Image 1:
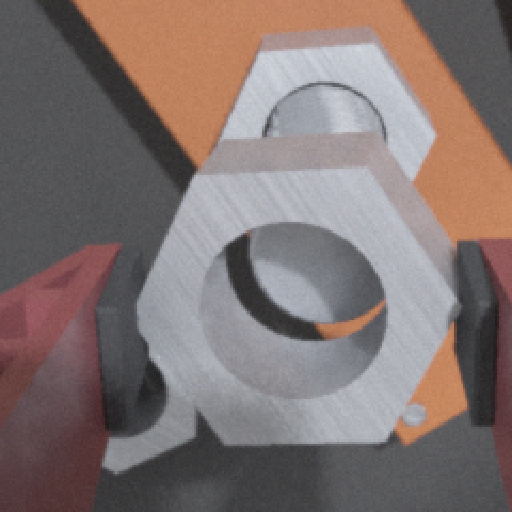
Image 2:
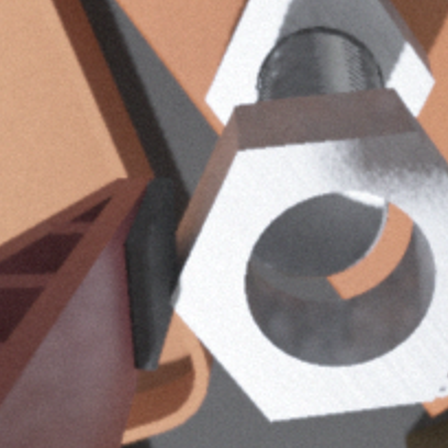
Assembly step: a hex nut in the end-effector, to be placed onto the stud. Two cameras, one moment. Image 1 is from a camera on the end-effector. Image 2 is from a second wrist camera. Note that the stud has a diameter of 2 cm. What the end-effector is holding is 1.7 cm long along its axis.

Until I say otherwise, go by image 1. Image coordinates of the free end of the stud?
(327, 255)
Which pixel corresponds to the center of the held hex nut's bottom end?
(310, 262)
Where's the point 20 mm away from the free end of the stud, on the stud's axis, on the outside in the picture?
(328, 316)
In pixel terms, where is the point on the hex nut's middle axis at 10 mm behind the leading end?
(300, 290)
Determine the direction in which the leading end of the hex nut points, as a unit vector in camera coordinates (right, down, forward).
[0.12, -0.35, 0.93]
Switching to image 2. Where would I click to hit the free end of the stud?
(309, 209)
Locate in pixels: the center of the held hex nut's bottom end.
(326, 222)
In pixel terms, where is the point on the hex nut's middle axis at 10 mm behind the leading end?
(334, 256)
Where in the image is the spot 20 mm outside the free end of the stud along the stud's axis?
(304, 274)
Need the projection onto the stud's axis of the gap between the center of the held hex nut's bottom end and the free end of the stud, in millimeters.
3.7
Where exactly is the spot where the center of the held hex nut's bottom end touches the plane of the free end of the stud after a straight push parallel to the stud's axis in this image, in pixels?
(326, 211)
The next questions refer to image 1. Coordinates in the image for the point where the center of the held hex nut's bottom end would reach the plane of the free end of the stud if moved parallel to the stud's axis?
(310, 252)
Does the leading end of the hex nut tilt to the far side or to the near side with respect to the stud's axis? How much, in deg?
1° to the far side
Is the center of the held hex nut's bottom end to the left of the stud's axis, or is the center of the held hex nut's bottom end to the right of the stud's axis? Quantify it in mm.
2.1 mm left
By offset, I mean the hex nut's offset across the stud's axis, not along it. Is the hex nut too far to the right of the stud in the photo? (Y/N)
N
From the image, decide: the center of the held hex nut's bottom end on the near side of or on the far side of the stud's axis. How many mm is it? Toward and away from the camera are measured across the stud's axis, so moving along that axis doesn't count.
0.4 mm to the near side
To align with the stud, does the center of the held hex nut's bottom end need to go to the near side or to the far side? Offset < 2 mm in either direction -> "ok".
ok
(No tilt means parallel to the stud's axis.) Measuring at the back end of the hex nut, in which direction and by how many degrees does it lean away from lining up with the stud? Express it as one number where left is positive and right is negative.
+6°
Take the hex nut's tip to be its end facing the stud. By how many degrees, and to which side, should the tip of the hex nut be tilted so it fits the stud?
6° to the left
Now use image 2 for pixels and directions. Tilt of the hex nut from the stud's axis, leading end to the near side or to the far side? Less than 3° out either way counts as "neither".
neither
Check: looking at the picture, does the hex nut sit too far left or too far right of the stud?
Too far right
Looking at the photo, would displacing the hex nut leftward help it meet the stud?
Yes
